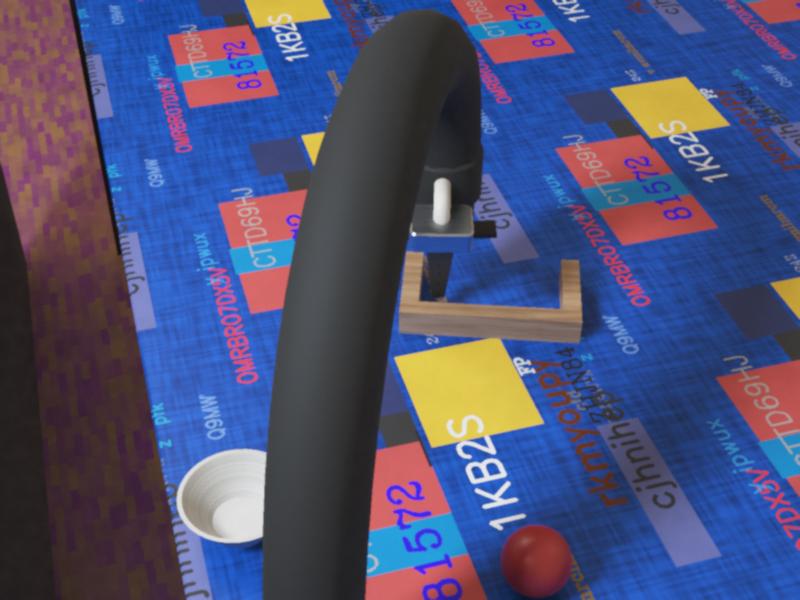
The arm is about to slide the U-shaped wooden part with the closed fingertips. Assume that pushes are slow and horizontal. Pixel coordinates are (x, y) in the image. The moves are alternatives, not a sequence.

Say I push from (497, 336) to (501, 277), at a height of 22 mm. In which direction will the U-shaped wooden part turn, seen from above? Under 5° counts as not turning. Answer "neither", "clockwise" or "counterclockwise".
counterclockwise

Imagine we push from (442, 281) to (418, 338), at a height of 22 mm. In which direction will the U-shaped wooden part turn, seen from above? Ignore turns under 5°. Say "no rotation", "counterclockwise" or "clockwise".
counterclockwise

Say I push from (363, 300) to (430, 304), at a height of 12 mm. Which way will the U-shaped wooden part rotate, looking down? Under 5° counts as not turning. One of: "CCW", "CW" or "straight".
straight

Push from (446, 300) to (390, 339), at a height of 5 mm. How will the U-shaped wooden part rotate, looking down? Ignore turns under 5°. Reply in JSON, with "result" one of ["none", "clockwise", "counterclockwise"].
{"result": "counterclockwise"}

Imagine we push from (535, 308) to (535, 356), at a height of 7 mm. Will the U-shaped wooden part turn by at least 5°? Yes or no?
Yes

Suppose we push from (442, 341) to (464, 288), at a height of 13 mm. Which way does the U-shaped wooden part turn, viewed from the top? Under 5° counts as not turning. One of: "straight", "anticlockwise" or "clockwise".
clockwise

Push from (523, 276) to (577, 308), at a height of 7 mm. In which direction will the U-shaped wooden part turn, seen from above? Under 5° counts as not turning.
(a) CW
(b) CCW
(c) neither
a

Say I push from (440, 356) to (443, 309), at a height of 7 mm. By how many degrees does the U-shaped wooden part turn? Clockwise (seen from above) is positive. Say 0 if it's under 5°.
16
